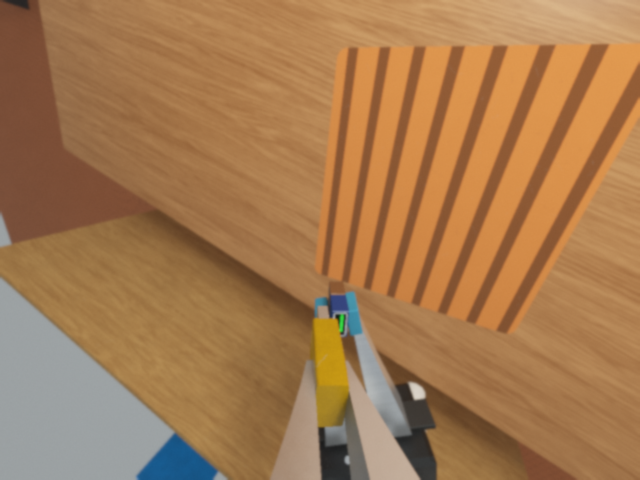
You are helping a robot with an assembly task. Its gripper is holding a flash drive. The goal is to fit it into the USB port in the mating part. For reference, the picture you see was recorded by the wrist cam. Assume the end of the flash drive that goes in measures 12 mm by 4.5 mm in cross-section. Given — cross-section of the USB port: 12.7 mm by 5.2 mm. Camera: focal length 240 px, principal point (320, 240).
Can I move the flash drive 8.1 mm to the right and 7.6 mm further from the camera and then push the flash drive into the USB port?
No. Tilt the flash drive's back end 2° to the left, pivoting on its tip. Roll it 3° anticlockwise, as seen from its back end. Then make that move, and push it straight in.

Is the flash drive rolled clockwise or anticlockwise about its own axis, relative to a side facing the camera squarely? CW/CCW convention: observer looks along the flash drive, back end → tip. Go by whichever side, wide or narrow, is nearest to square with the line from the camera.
clockwise
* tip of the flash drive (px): (321, 316)
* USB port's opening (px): (339, 324)
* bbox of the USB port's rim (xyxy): [333, 313, 346, 335]
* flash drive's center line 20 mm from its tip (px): (324, 351)
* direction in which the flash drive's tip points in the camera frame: [-0.06, -0.37, 0.93]
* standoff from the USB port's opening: 2.2 mm
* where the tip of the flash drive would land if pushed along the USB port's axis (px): (321, 313)
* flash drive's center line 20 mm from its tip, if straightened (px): (323, 352)
